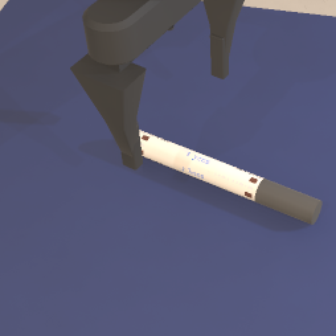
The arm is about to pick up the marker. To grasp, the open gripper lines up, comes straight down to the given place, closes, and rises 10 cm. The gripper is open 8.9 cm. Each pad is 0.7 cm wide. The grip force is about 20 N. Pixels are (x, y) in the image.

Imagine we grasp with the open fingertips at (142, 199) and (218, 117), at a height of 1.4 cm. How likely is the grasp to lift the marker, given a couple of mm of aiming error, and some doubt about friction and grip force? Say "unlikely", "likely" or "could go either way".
unlikely
